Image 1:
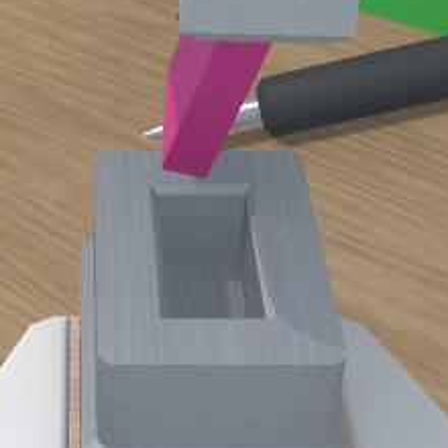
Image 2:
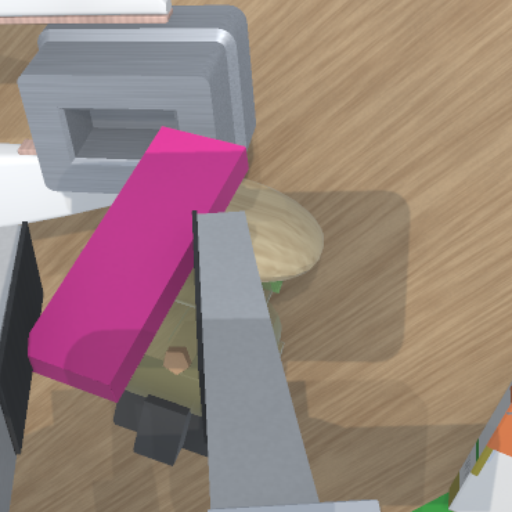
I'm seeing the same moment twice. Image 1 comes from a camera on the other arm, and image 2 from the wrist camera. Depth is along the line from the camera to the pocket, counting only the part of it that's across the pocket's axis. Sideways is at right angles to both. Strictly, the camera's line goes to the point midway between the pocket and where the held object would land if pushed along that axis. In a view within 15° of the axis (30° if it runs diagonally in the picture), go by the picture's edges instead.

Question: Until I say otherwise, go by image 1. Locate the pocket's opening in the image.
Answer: (208, 246)

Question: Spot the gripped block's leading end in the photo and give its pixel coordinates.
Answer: (185, 123)

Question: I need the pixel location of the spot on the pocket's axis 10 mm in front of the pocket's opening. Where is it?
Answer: (214, 170)

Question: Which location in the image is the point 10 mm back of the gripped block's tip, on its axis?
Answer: (212, 63)

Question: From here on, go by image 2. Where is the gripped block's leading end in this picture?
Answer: (205, 147)

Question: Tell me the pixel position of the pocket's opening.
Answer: (121, 138)

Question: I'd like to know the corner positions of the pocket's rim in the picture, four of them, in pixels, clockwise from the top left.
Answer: (62, 111), (172, 114), (180, 163), (74, 160)

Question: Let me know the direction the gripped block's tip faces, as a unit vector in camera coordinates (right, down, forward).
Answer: [0.43, -0.78, 0.46]

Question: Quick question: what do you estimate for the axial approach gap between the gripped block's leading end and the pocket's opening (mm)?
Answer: 4 mm

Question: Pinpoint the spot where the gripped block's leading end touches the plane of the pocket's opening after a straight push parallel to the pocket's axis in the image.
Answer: (211, 132)

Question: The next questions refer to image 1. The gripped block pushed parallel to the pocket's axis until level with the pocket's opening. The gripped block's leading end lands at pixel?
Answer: (183, 154)

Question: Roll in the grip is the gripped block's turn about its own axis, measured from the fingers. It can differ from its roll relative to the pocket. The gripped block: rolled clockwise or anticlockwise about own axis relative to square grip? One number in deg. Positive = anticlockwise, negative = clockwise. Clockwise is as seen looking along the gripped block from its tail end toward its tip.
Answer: 6

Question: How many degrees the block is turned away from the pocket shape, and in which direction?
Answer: 4° clockwise

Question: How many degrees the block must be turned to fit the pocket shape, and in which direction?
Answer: 4° counterclockwise

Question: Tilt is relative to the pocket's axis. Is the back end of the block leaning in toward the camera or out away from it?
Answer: toward

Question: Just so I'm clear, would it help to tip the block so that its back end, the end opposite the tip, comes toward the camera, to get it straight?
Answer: No

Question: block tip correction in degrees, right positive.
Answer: 14

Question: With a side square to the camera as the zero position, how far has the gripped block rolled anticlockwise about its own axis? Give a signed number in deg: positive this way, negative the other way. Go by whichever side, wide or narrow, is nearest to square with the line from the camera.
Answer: 16

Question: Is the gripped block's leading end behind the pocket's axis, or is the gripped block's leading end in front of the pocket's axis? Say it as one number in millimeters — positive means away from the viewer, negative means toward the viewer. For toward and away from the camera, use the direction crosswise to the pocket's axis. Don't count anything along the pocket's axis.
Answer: 16
